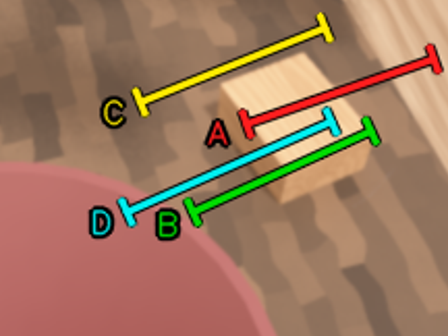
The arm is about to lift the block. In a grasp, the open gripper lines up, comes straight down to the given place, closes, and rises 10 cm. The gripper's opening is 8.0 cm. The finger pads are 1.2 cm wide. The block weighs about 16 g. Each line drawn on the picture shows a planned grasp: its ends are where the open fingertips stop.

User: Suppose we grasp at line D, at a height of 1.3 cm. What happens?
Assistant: A finger hits the block on the way in.
